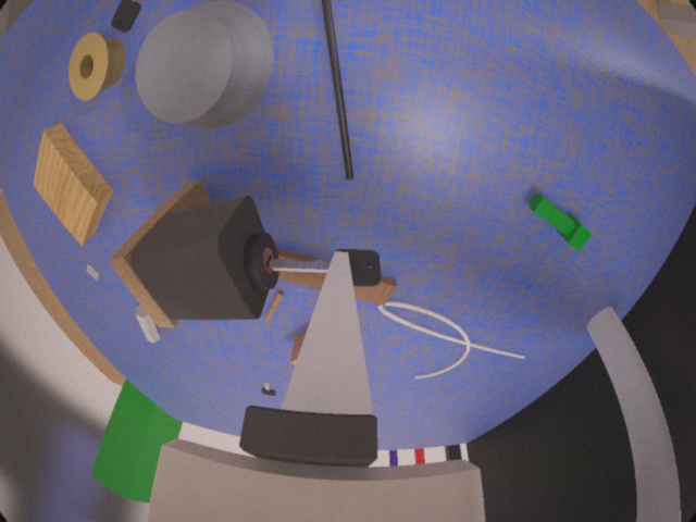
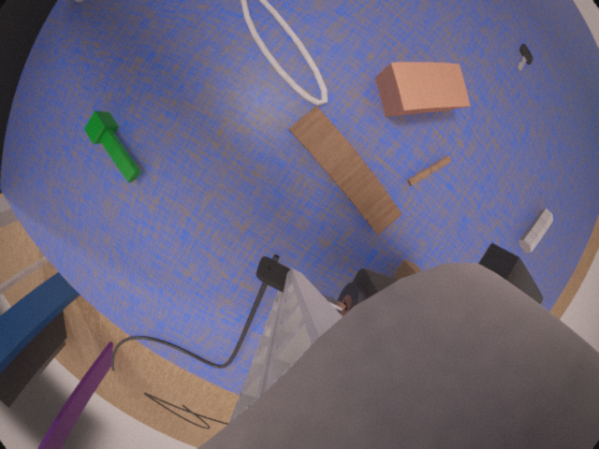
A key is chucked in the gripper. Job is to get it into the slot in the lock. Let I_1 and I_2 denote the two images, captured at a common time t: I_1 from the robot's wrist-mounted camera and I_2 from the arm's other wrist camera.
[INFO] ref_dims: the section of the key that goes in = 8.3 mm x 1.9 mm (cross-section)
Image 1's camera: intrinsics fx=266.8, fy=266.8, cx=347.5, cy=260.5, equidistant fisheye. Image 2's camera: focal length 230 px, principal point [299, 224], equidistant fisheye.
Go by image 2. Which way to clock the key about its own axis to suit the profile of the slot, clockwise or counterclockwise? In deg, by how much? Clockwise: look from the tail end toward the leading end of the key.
clockwise, 2°

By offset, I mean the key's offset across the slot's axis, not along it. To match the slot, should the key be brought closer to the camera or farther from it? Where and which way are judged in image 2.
Farther

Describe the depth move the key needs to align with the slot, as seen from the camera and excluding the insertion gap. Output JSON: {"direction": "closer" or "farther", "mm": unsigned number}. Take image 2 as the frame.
{"direction": "farther", "mm": 2.1}

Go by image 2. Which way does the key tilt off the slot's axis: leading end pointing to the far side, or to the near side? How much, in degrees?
far side, 5°

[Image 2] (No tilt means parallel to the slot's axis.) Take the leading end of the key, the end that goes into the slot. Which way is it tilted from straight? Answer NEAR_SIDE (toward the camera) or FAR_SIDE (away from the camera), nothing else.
FAR_SIDE

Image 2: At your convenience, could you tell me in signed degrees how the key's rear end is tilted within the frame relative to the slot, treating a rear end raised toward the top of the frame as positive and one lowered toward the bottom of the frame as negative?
+8°

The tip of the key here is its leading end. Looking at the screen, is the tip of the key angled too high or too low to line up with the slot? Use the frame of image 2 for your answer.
Too low

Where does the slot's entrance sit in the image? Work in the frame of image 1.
[268, 260]

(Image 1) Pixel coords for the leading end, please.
[269, 263]

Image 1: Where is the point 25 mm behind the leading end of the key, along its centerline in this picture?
[316, 265]

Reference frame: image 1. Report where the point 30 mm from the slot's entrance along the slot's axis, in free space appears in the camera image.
[322, 255]

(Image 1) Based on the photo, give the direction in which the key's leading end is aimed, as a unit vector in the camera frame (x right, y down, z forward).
[-1.00, -0.03, 0.00]

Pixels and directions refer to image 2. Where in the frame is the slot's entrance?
[345, 305]

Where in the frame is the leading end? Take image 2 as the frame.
[344, 307]

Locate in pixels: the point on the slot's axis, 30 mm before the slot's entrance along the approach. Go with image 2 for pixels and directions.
[300, 292]

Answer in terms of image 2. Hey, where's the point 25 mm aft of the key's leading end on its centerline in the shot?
[310, 291]

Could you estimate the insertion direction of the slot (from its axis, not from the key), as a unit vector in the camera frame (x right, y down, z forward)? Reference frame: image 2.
[0.93, 0.35, 0.13]

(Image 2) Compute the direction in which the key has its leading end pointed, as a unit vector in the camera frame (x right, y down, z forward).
[0.85, 0.49, 0.17]

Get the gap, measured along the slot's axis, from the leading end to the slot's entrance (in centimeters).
0.12 cm

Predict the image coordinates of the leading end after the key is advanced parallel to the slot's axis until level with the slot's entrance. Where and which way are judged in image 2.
[346, 307]

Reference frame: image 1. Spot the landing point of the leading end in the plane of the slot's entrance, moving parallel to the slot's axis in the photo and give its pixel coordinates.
[267, 263]
